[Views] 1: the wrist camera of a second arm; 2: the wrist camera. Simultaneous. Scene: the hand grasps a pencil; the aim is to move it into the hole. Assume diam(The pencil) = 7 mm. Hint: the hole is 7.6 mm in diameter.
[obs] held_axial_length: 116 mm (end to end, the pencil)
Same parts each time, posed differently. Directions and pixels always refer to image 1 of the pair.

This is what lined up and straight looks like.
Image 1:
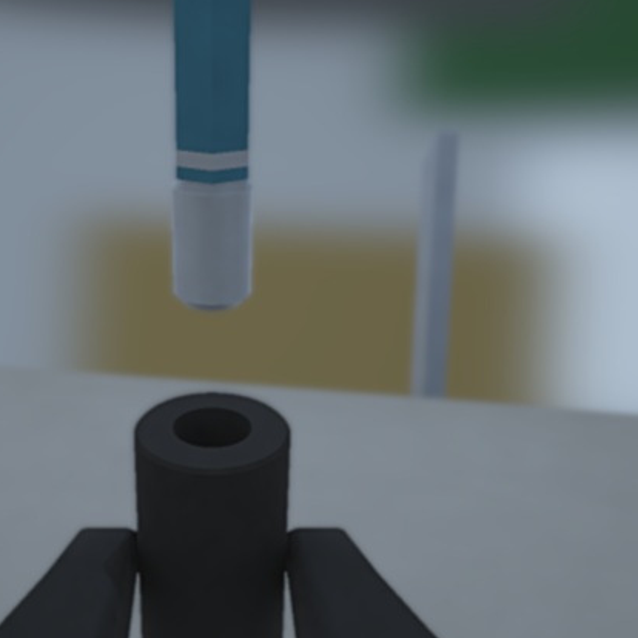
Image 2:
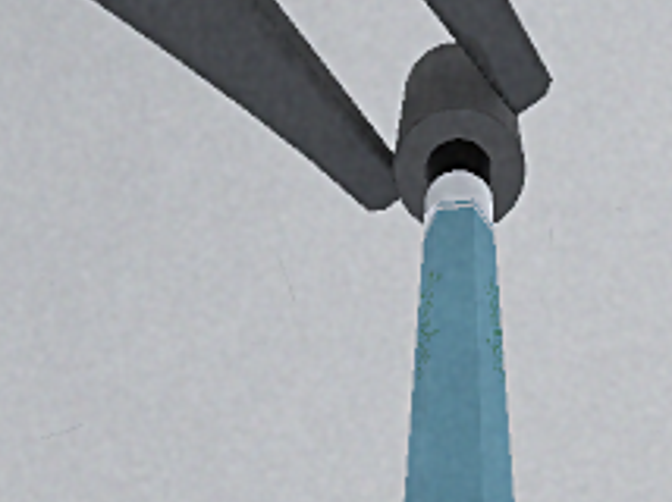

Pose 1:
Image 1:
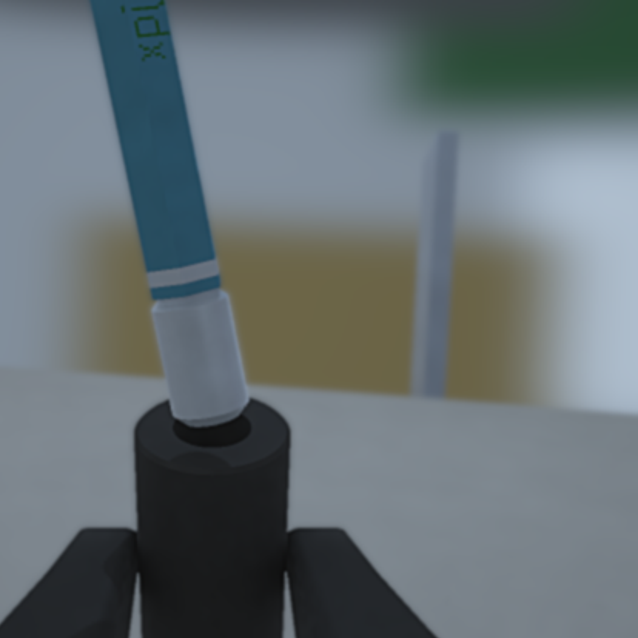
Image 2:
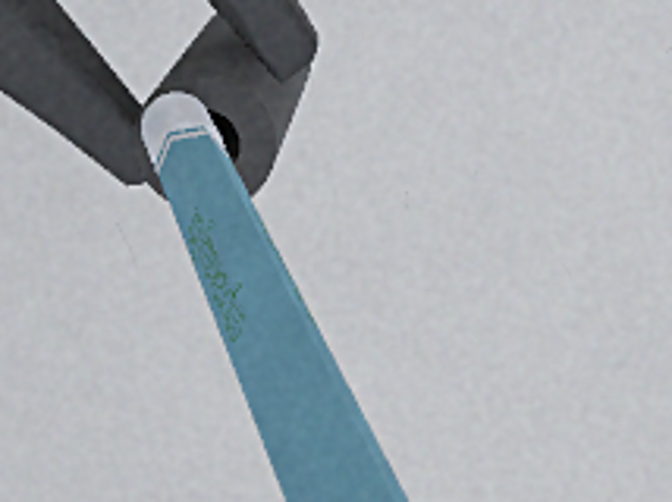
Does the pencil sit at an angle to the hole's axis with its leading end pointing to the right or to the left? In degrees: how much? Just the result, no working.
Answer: 11 deg right

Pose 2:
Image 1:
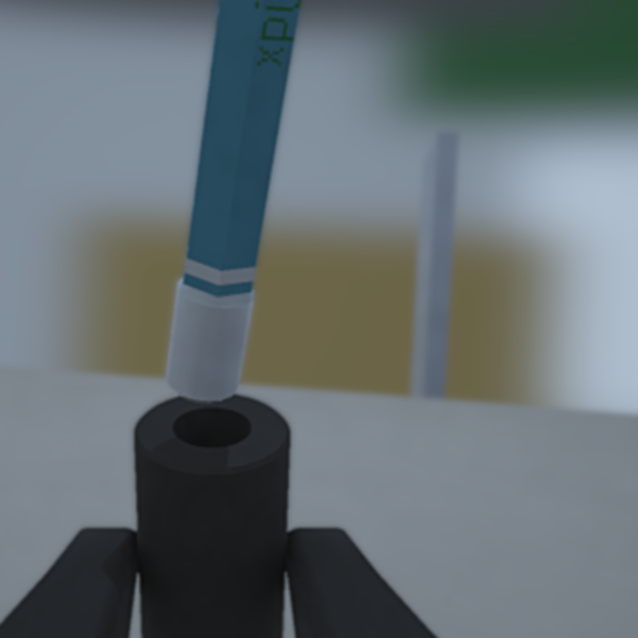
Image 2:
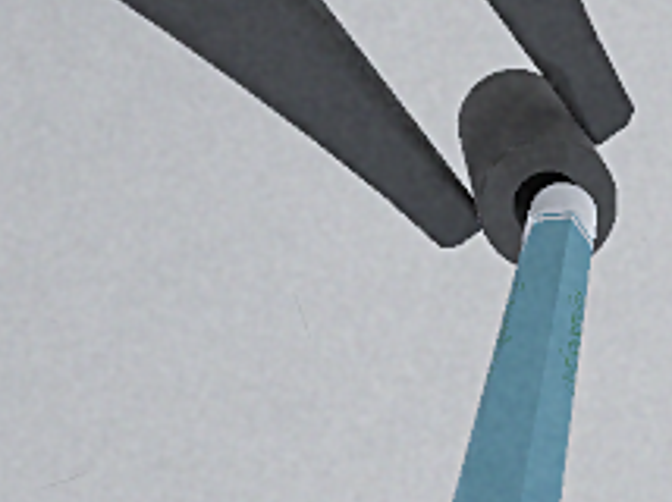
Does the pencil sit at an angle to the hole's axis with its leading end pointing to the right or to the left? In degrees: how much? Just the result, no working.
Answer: 7 deg left

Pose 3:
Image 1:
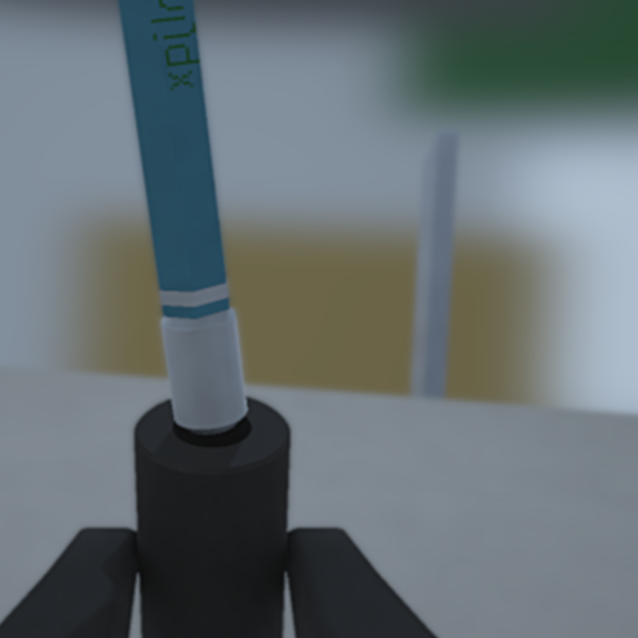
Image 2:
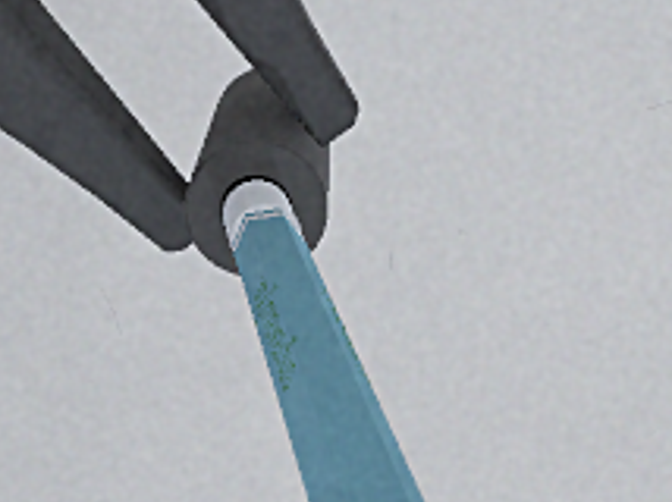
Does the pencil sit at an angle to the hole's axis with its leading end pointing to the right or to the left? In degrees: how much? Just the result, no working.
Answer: 7 deg right

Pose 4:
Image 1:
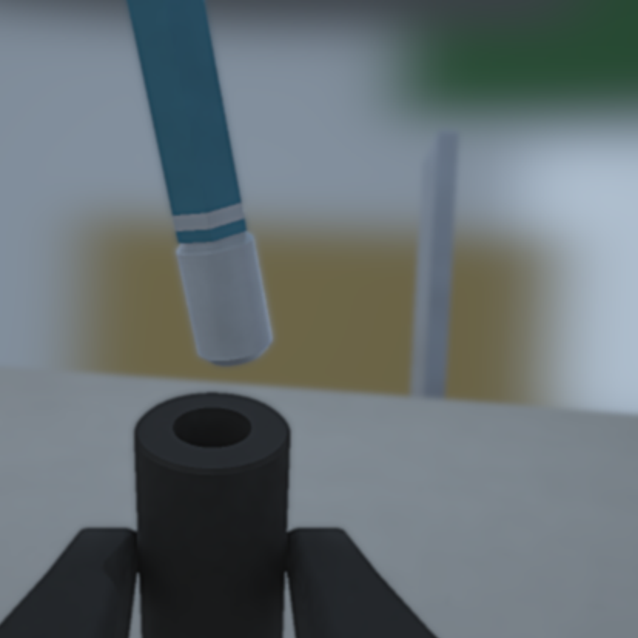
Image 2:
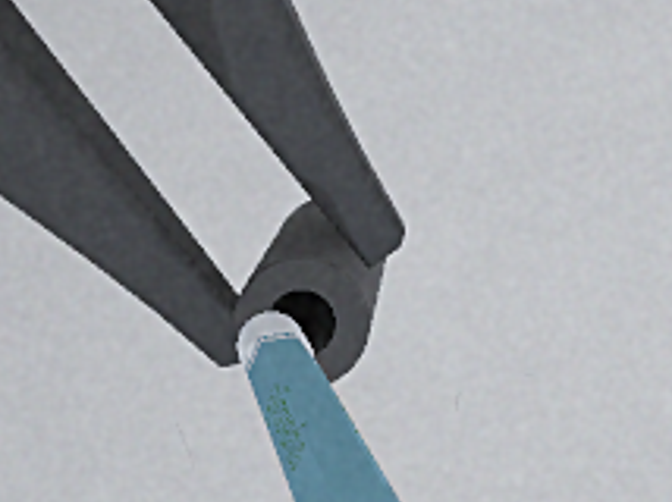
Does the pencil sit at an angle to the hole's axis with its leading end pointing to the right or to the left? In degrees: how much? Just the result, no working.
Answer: 11 deg right
